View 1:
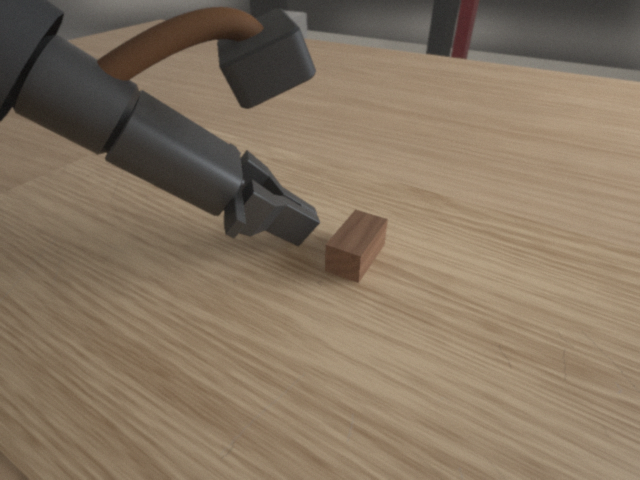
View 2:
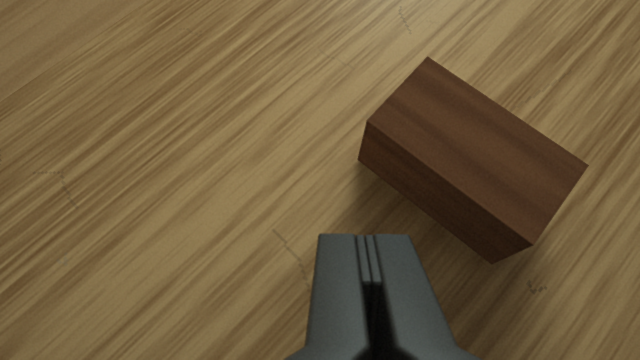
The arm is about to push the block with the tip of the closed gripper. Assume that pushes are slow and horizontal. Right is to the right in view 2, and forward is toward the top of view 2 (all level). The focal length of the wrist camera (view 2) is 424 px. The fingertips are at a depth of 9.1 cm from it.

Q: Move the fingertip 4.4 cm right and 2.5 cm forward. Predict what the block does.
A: It slides, and turns counterclockwise by about 50° (seen from above).
